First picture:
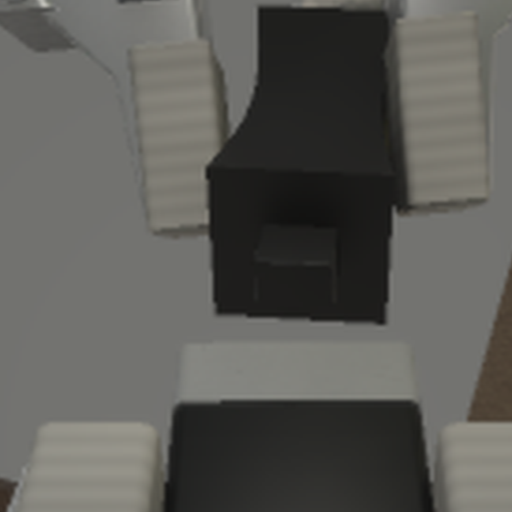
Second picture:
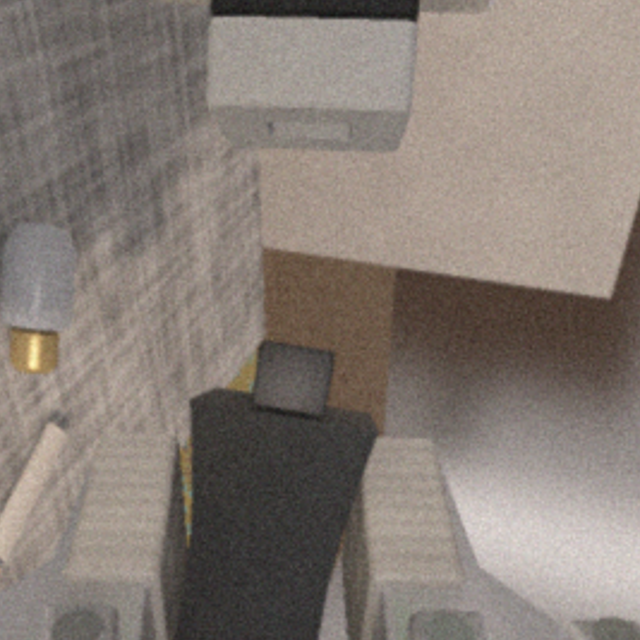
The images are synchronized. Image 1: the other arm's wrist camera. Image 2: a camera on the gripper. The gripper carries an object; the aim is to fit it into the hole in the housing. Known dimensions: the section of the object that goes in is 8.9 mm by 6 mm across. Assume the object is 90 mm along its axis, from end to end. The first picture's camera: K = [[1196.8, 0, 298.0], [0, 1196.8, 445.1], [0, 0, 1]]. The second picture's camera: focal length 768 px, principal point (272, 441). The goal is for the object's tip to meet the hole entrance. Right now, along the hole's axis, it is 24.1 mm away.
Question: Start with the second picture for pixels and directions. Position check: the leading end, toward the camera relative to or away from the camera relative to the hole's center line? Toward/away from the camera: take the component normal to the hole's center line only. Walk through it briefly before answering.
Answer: The second picture: leading end at (299, 345), hole at (310, 131)
The first picture: leading end at (293, 285), hole at (296, 416)
Let g be the gap along the axis, d the offset away from the second picture's camera, and s the offset to the right in the second picture
s ≈ 0.2 mm
In the second picture it looks 23.8 mm out along the axis: 0.97 g + 0.25 d = 23.8
In the first picture it looks 14.5 mm out along the axis: 0.66 g - 0.75 d - 0.03 s = 14.5
Solving: g = 24.1 mm, d = 1.8 mm
Answer: Away

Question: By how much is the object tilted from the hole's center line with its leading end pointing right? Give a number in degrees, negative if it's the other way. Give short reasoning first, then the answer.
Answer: Leading end at (299, 345)
30 mm back along its center line: (258, 584)
If it were straight, that would be at (285, 587)
The difference has a component of 26.8 px left
At about 8.0 px/mm, that's 26.8 / 8.0 = 3.4 mm
Its rear end leans asin(3.4 / 30) = 7° that way, so its leading end points right
Answer: 7

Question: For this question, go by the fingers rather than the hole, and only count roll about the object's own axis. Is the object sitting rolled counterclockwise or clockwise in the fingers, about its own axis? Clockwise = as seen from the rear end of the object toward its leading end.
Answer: Counterclockwise

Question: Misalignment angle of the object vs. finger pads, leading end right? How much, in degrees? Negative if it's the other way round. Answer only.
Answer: 8
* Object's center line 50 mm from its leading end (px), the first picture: (330, 83)
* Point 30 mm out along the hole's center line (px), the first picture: (293, 242)
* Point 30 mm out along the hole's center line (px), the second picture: (295, 396)
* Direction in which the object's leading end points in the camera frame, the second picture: [0.16, -0.98, -0.15]
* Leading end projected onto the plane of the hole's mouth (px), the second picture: (311, 135)
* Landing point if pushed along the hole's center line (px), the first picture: (295, 430)

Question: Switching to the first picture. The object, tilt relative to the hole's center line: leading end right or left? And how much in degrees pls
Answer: Left, 6 degrees
